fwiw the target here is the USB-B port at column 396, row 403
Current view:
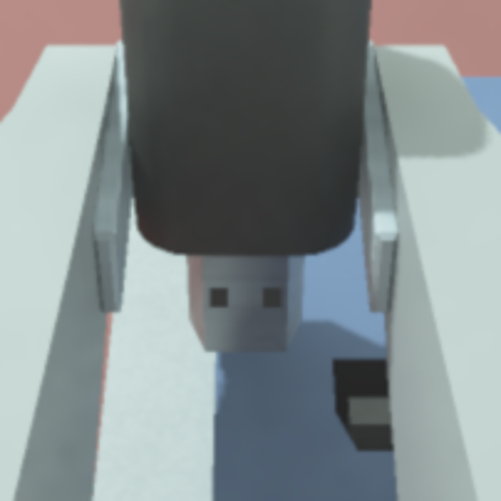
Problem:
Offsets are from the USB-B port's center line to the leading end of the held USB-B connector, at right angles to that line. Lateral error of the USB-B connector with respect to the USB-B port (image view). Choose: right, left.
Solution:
Left

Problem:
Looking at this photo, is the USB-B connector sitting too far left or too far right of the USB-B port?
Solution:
It's sitting too far left.

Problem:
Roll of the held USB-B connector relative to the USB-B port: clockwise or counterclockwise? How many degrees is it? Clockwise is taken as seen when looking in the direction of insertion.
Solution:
0°

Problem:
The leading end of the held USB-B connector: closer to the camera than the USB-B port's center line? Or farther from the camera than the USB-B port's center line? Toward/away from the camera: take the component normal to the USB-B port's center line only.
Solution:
Farther

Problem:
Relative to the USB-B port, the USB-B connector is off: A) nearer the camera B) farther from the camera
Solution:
B
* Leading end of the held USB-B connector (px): (245, 314)
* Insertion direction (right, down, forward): [0.00, 0.79, 0.61]
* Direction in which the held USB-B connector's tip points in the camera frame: [0.00, 0.79, 0.61]

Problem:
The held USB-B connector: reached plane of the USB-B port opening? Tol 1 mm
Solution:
No
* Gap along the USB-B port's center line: 3.2 mm
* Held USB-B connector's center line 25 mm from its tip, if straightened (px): (245, 27)
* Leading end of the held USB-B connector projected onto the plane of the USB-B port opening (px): (245, 343)
